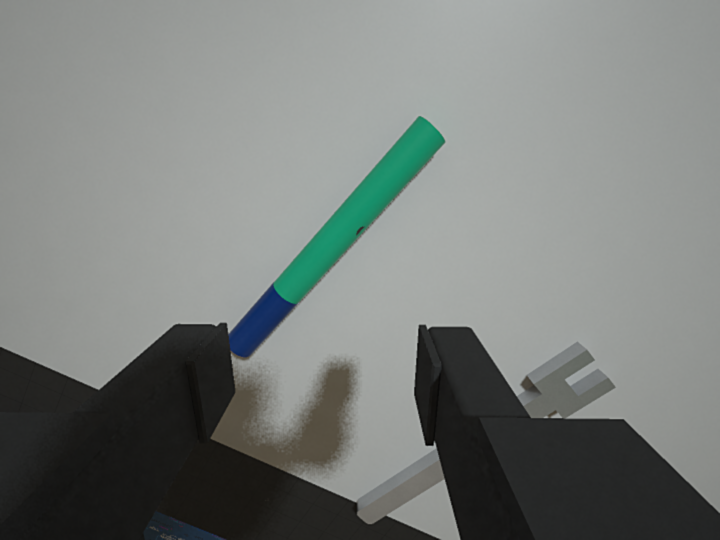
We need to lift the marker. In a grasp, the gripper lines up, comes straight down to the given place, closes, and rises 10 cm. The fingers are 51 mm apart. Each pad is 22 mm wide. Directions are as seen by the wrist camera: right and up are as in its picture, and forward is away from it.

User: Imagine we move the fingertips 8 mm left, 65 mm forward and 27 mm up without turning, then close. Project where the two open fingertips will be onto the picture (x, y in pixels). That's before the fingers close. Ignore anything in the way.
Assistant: (268, 263) and (376, 264)

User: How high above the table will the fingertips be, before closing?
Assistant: 12 mm

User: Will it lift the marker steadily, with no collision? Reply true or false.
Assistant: false
